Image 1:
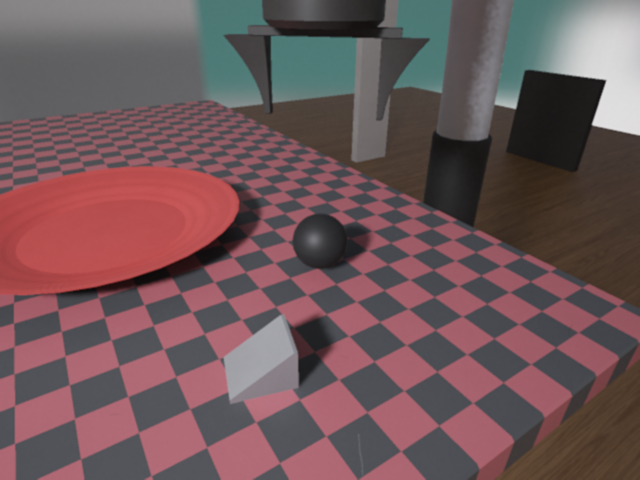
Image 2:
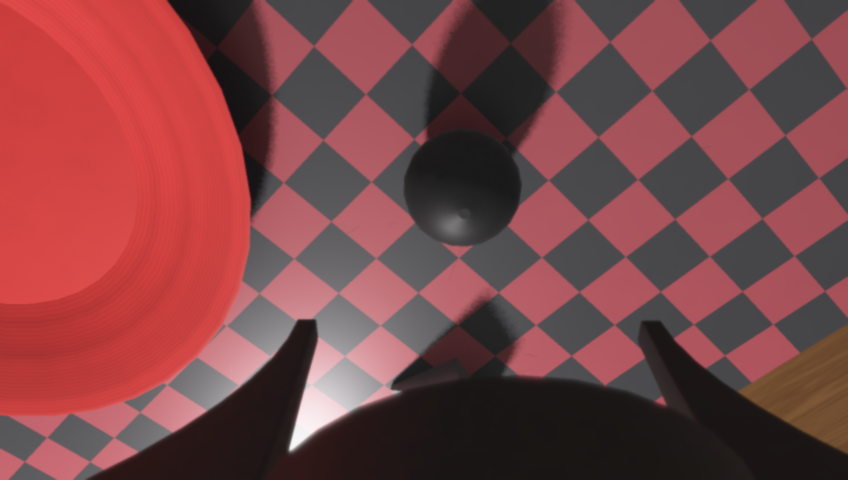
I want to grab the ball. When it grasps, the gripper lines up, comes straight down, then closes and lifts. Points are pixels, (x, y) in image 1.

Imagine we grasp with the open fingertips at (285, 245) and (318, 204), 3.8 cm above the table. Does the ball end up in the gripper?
No.
